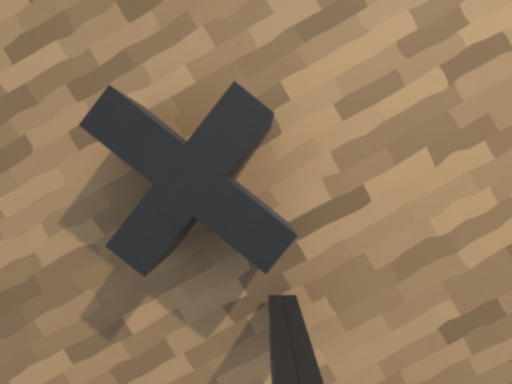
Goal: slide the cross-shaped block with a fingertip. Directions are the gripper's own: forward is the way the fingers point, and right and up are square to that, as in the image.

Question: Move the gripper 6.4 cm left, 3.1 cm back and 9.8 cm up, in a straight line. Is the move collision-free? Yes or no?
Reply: No

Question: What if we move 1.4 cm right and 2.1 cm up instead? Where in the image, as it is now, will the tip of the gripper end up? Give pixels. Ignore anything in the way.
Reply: (311, 273)
